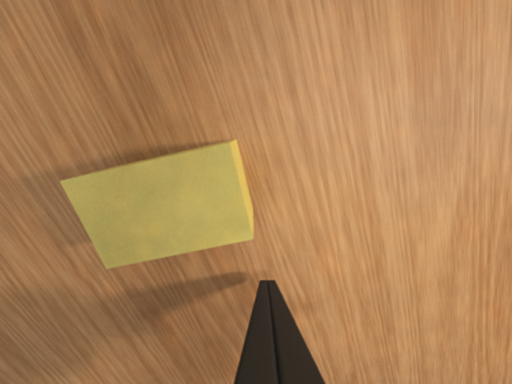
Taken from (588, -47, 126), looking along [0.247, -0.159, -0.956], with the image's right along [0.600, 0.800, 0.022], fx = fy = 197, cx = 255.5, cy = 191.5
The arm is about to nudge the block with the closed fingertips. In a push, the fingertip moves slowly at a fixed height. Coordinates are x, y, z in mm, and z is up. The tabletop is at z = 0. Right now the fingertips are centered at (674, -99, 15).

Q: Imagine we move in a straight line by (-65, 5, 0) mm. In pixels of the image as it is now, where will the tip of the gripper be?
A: (211, 209)

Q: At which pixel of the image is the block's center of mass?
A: (177, 197)

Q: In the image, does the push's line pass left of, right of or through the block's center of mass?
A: Right of it

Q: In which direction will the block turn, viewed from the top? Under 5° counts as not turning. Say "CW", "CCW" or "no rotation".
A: CCW
